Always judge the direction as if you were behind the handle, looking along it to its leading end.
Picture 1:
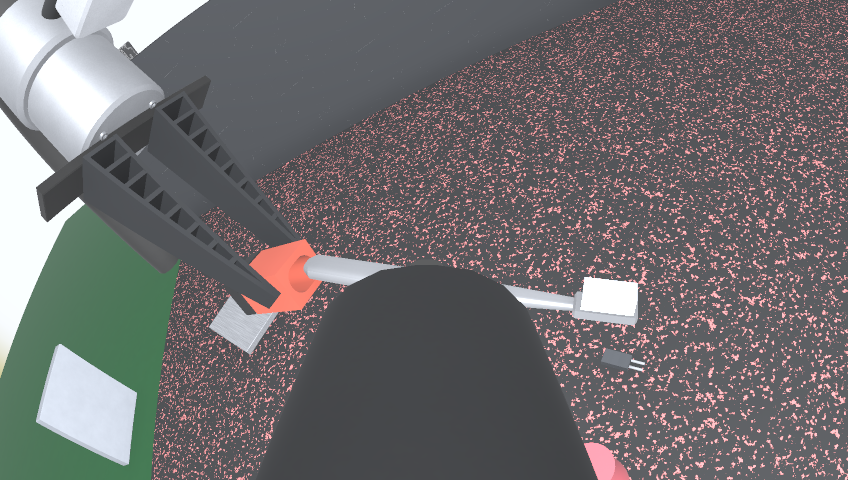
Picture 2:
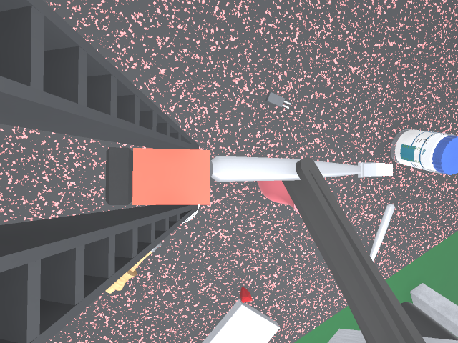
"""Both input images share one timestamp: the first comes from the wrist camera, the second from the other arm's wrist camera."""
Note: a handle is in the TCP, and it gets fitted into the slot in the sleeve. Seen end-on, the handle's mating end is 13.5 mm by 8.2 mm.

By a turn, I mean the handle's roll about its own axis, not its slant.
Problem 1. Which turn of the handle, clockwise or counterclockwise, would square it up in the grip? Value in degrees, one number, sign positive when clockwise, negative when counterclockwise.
20

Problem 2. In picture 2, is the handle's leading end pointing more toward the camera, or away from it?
toward

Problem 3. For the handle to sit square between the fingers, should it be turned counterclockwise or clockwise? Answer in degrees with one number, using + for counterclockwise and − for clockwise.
-20
